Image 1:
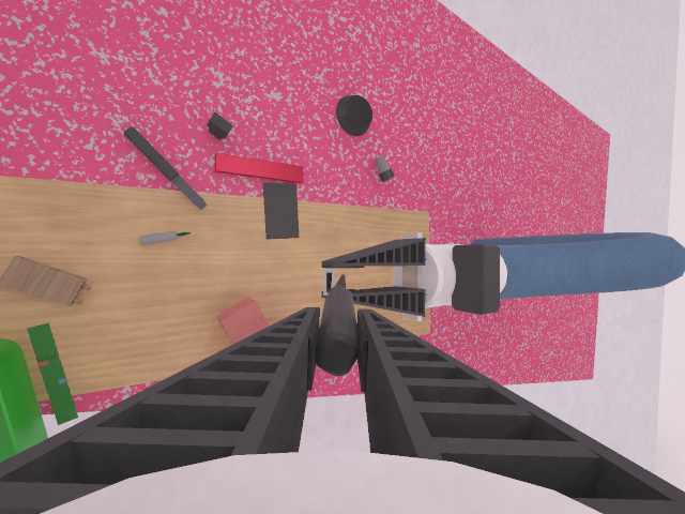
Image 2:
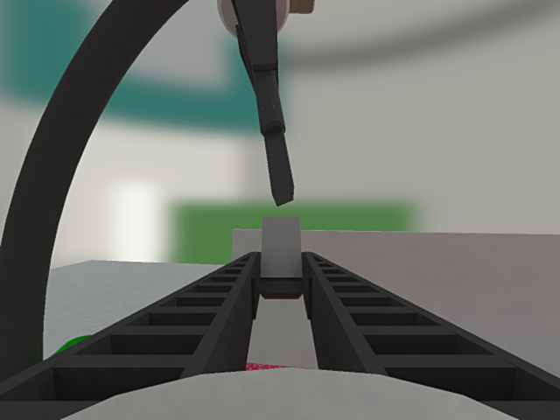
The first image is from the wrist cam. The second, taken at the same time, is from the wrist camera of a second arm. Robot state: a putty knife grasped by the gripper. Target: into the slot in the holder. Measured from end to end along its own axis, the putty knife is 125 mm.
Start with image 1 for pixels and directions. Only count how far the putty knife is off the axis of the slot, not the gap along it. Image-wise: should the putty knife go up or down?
Down
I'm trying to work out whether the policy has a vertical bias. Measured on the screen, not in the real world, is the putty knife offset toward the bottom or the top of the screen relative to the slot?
Top
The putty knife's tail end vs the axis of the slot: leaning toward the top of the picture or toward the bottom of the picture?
Down
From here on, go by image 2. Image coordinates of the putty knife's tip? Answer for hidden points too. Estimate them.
(284, 203)
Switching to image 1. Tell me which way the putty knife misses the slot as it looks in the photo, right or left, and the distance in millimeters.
Right, 7.3 millimeters
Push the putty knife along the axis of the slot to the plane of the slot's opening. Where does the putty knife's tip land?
(339, 279)
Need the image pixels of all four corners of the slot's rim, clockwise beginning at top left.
(326, 272), (331, 272), (331, 292), (326, 292)
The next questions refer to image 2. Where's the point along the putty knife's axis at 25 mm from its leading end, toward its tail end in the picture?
(278, 165)
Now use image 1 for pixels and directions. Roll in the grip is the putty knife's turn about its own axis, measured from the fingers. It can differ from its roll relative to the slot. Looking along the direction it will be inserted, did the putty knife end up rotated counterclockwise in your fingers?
No
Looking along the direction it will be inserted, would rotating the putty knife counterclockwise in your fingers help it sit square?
Yes
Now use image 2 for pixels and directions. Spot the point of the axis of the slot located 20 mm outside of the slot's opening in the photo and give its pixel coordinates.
(281, 188)
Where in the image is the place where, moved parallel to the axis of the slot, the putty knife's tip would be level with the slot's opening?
(285, 213)
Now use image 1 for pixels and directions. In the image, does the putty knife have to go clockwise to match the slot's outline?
No.
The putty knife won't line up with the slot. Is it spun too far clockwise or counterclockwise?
It's spun 30° too far clockwise.
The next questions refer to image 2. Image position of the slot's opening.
(281, 220)
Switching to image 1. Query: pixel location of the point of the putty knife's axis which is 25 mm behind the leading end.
(338, 288)
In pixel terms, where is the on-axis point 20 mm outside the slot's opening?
(328, 284)
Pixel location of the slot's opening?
(329, 282)
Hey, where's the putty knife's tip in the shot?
(339, 280)
